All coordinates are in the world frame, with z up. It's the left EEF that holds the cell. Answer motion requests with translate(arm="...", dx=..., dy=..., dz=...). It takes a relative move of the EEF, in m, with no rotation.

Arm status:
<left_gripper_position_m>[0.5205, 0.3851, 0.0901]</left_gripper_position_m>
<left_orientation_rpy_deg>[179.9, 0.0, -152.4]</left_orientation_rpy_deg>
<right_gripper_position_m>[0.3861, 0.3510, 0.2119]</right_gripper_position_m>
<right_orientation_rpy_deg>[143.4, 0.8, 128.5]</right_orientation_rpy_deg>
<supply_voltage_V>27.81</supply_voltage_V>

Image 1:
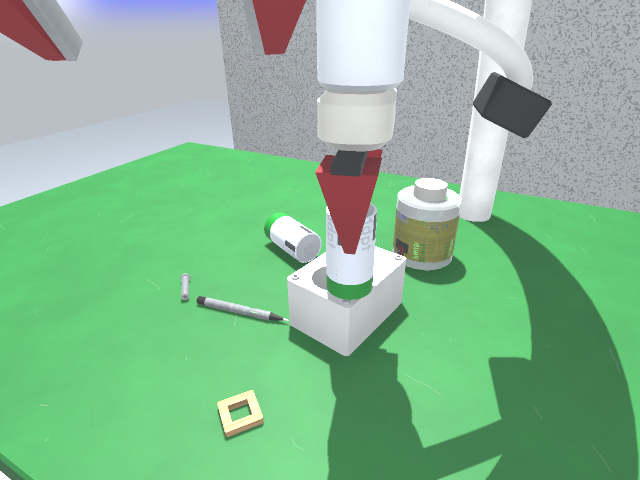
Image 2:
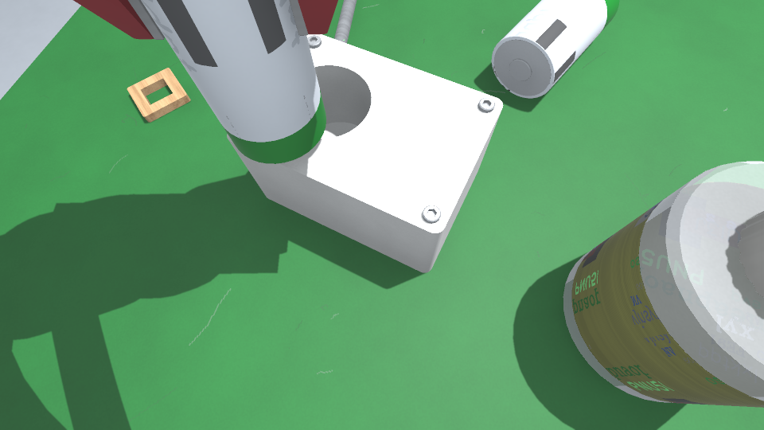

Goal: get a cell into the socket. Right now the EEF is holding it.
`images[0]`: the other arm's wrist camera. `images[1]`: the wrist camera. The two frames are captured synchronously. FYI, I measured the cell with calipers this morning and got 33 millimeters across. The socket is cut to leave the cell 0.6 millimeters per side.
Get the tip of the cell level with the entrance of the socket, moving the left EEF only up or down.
translate(arm="left", dx=0.0000, dy=0.0000, dz=-0.0043)
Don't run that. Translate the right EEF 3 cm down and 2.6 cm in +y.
translate(arm="right", dx=0.0000, dy=0.0260, dz=-0.0300)
